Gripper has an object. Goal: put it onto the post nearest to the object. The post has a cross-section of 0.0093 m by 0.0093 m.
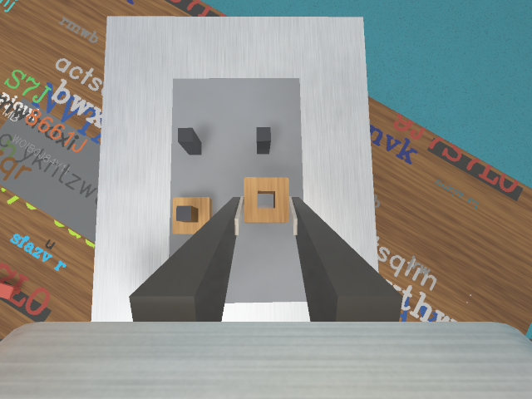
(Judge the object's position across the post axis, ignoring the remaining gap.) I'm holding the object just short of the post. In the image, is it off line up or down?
up
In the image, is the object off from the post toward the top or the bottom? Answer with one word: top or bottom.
top
